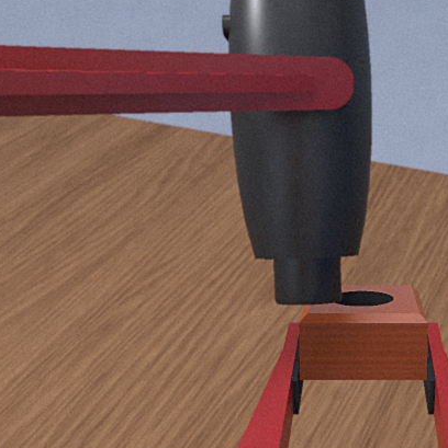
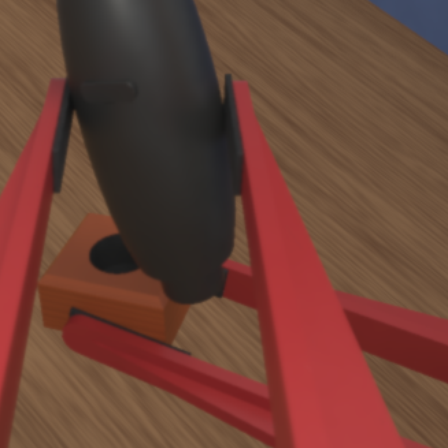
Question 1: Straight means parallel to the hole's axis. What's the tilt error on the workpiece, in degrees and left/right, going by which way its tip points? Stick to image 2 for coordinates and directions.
9° right
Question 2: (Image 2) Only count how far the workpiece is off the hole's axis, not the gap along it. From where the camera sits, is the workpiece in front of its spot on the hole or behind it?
in front
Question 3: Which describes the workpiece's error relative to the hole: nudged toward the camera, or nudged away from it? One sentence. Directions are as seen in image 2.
It's nudged toward the camera.
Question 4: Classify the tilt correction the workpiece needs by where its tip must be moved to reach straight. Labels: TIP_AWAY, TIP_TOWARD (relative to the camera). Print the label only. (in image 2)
TIP_AWAY
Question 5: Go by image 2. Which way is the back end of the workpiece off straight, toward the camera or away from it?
Away from the camera, by 2°.
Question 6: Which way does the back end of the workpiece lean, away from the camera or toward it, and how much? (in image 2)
Away from the camera, 2 degrees.
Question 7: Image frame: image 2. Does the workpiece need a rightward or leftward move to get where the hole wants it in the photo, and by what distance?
Leftward, 17 mm
